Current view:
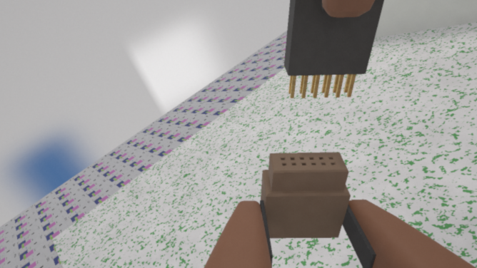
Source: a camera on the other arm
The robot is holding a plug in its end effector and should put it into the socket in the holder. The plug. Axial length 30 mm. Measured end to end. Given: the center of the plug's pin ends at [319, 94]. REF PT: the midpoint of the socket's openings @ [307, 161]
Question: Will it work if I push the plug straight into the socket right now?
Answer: Yes. It's lined up and straight, so slide it straight in.

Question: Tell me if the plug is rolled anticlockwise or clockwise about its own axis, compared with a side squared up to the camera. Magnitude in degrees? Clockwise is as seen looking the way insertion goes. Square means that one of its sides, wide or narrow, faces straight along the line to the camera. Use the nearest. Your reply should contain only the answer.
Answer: 16° anticlockwise

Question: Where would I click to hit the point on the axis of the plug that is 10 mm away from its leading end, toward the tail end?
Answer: [326, 49]

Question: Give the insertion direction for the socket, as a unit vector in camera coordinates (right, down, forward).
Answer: [0.03, 0.77, 0.64]

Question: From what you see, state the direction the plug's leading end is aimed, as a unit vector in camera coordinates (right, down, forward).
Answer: [0.03, 0.77, 0.64]

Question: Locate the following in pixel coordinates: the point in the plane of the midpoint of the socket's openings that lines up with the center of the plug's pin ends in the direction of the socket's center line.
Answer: [307, 161]

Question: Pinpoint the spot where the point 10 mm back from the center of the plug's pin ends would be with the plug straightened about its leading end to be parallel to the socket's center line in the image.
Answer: [326, 49]
